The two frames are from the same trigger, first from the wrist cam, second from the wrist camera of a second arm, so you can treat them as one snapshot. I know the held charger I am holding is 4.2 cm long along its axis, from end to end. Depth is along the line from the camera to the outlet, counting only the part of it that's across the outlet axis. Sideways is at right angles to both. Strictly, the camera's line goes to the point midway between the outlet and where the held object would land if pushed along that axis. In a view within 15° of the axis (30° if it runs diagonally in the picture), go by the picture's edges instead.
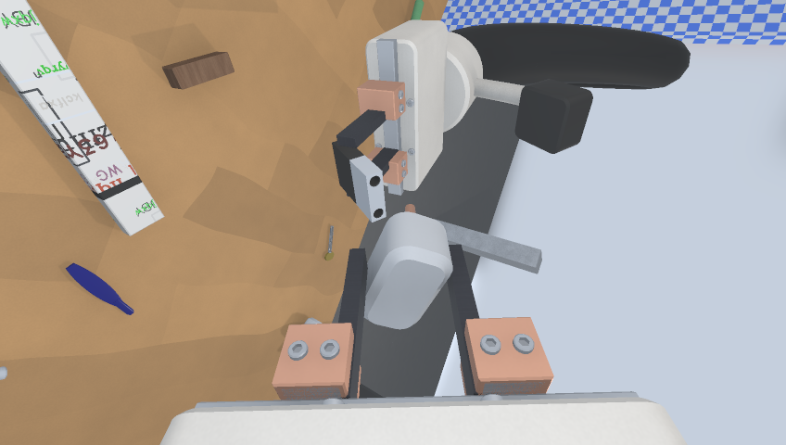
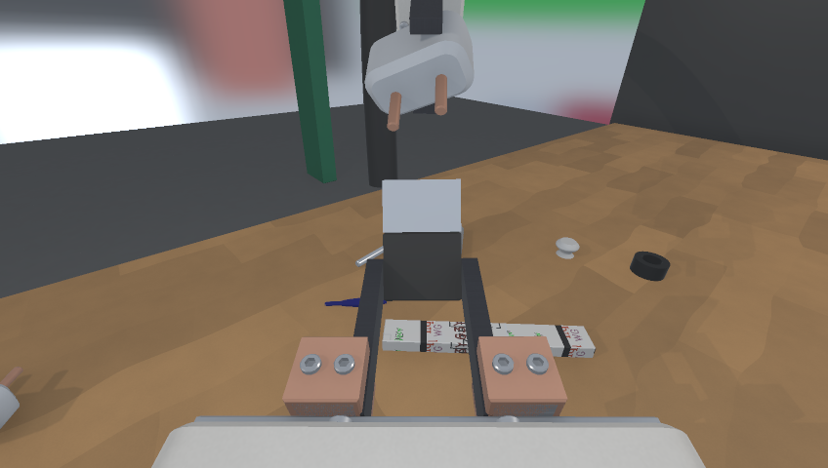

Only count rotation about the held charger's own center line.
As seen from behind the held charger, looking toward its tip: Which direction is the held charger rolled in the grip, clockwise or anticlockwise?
Clockwise
